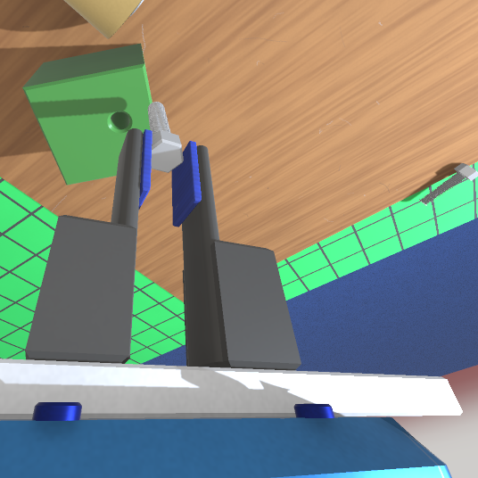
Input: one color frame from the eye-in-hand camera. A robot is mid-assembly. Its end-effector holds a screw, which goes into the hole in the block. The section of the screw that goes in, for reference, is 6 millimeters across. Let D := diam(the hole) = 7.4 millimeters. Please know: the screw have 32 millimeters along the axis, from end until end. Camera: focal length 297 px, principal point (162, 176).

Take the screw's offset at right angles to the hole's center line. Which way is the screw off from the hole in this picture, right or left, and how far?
Right, 13.4 mm
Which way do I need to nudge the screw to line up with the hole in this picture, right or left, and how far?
Left, 13.4 mm
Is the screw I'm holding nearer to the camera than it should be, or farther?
It's nearer than it should be.
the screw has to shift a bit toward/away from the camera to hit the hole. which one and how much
away, 7.2 mm
